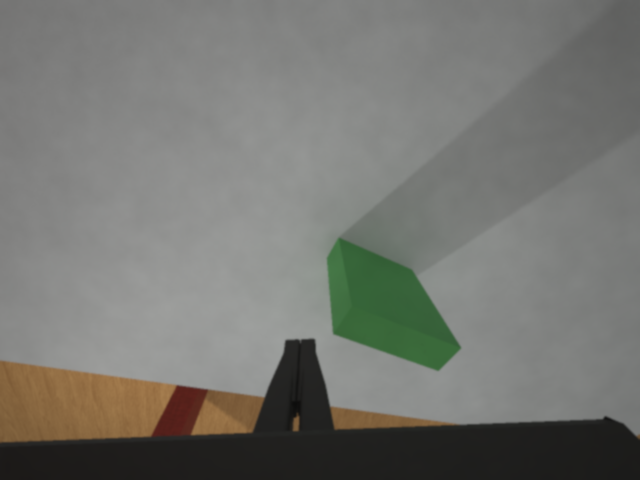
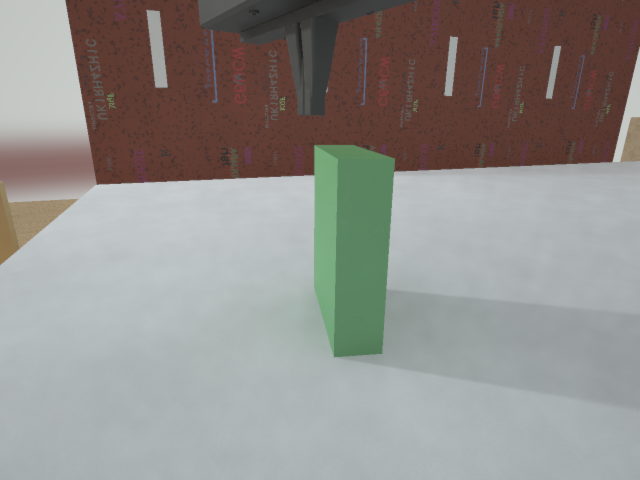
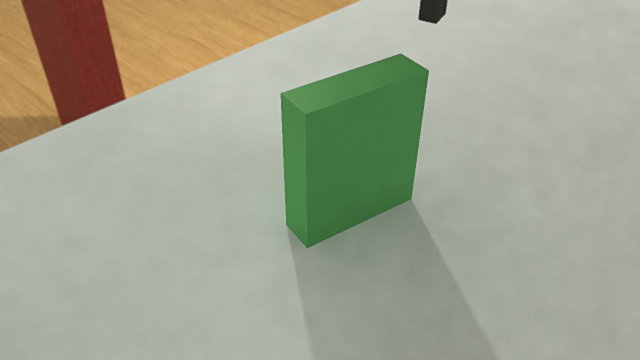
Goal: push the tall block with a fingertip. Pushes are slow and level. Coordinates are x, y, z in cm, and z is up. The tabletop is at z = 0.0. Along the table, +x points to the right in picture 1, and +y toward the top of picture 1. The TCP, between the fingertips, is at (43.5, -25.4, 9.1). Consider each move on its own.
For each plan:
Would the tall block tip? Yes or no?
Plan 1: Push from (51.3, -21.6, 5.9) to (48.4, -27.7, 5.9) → Yes
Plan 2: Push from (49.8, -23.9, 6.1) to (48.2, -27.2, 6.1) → Yes
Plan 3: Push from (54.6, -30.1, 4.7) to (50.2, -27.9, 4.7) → No
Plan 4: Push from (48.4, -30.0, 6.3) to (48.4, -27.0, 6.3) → Yes
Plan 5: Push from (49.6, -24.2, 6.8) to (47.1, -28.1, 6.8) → Yes
